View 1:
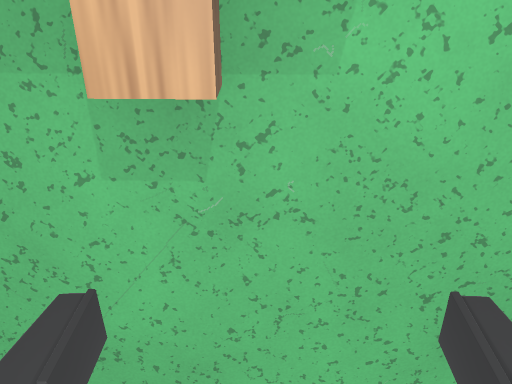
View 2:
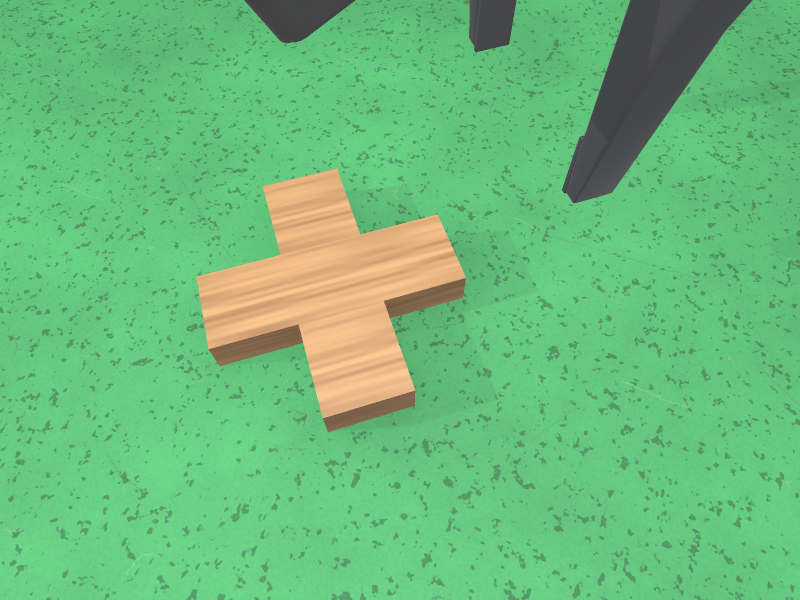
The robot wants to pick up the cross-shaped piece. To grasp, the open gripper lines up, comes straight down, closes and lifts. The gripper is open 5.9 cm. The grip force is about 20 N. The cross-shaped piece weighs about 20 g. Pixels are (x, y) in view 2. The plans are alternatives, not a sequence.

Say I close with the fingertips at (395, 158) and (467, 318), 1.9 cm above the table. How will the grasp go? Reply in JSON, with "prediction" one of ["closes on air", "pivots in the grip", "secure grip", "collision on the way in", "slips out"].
{"prediction": "closes on air"}

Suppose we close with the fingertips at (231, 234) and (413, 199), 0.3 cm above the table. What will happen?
It's held firmly, and lifts cleanly.

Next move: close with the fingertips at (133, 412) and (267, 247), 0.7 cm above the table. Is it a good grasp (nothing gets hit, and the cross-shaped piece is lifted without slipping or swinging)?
No

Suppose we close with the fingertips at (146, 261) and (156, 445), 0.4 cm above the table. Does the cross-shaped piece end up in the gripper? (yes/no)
no

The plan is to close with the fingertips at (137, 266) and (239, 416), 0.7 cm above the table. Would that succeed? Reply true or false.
false

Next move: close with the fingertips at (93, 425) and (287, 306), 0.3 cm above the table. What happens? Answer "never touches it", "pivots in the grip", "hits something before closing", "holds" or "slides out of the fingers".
hits something before closing

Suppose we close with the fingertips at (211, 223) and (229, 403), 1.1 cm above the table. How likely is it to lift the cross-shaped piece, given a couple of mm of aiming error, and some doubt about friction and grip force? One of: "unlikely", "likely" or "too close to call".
too close to call
